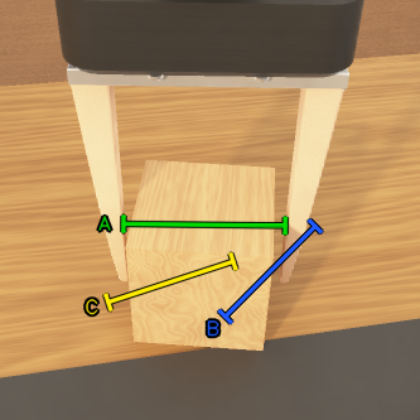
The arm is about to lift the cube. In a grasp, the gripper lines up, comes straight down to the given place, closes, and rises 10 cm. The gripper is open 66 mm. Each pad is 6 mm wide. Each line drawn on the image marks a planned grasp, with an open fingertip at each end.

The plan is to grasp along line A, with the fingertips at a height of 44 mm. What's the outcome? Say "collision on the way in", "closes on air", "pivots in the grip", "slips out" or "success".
success
